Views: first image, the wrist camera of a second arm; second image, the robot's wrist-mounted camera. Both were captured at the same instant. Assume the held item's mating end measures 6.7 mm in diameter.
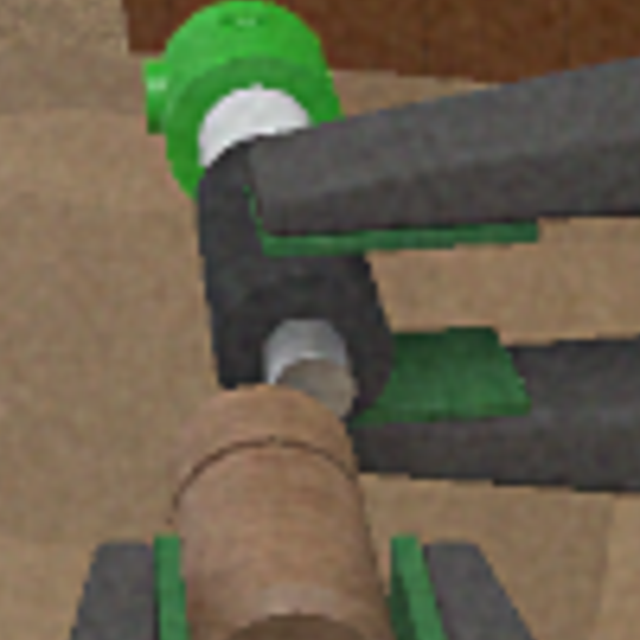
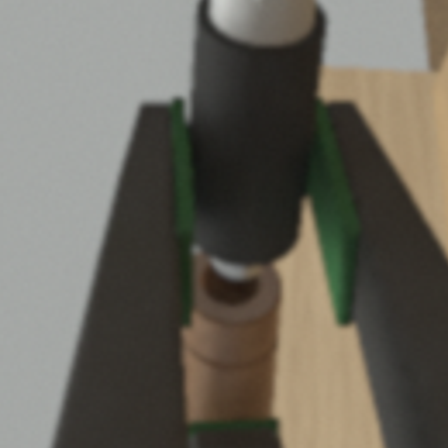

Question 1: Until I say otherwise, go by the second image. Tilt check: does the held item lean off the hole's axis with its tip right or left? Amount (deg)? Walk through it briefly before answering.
Tip at (237, 257)
30 mm back along its center line: (257, 53)
If it were straight, that would be at (248, 53)
The difference has a component of 9.8 px right
At about 9.15 px/mm, that's 9.8 / 9.15 = 1.1 mm
Its tail end leans asin(1.1 / 30) = 2° that way, so its tip points left
Answer: 2 degrees left
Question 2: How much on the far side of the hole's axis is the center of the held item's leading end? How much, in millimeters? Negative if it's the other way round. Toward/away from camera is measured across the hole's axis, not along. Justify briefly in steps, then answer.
The second image: tip at (237, 257), hole at (231, 281)
The first image: tip at (312, 394), hole at (259, 462)
Let g be the gap along the axis, d the offset away from the second image's camera, and s the offset to the right in the second image
s ≈ 0.7 mm
In the second image it looks 2.7 mm out along the axis: 0.68 g + 0.74 d = 2.7
In the first image it looks 4.7 mm across the axis (right is positive): -1.0 d = 4.7
Solving: g = 9.1 mm, d = -4.7 mm
Answer: -4.7
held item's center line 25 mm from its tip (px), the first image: (280, 251)
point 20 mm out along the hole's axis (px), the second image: (236, 159)
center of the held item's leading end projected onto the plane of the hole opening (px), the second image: (235, 311)
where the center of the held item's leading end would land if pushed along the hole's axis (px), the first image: (326, 461)
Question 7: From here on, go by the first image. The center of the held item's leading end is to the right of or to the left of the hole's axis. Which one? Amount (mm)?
4.7 mm right
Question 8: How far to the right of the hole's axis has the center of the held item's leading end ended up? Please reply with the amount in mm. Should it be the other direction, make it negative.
4.7
